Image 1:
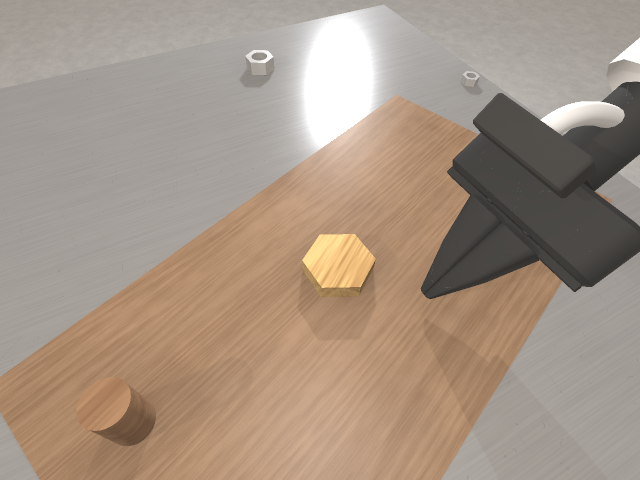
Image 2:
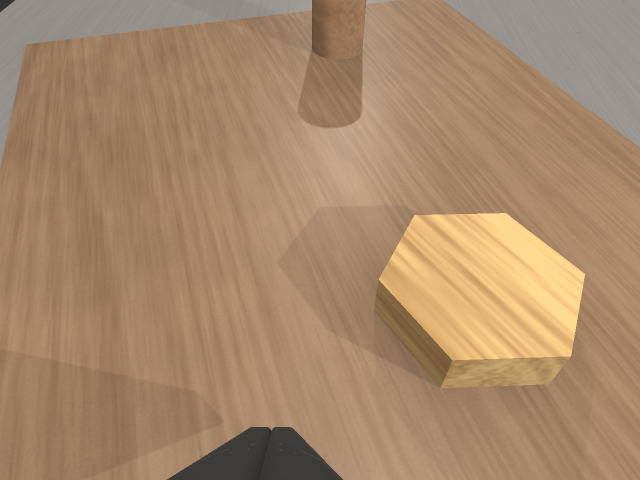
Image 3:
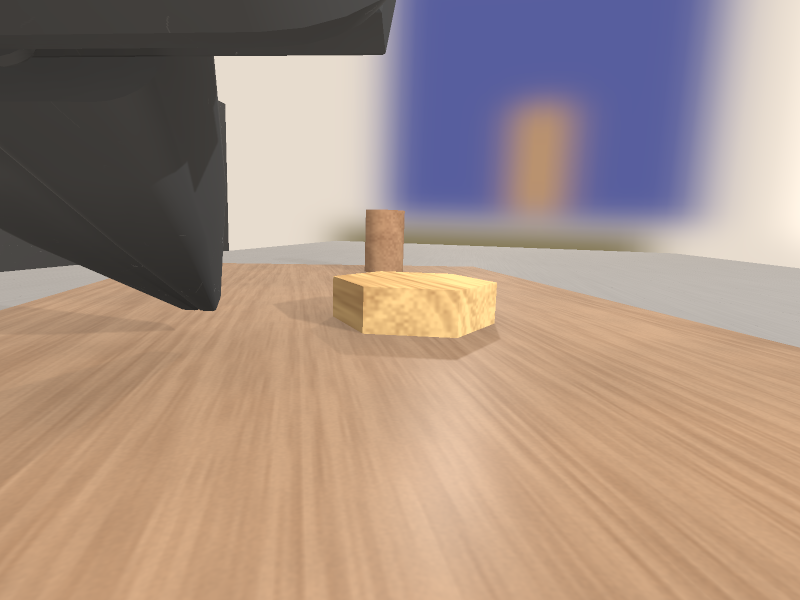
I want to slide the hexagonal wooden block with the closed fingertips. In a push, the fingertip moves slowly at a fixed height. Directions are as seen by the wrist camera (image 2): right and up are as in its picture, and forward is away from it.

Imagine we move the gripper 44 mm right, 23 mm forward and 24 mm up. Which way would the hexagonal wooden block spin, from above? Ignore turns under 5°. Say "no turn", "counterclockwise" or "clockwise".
no turn

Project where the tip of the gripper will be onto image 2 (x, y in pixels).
(437, 317)

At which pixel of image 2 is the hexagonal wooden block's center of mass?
(476, 292)

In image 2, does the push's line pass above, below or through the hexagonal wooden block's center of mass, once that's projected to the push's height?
Through it
